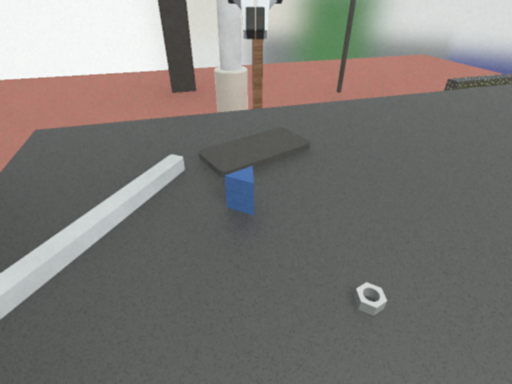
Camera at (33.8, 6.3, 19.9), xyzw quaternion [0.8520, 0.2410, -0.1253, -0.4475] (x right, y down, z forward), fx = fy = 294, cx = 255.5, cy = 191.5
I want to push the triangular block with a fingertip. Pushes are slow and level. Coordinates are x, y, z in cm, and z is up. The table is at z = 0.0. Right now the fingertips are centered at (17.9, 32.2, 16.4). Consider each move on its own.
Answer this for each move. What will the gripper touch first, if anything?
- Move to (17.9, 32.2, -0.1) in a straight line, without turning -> The table
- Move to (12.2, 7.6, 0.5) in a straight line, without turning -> The hammer
